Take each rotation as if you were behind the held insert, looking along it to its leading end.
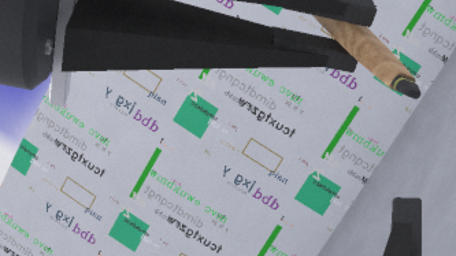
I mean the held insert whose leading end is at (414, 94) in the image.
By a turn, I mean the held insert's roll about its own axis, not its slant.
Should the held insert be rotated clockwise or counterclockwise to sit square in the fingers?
clockwise
